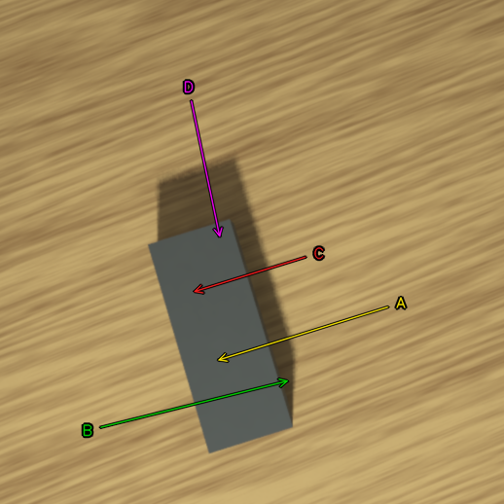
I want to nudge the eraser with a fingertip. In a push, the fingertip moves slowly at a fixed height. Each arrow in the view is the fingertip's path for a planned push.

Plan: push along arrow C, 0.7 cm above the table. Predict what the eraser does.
It slides, and turns counterclockwise by about 40° (seen from above).
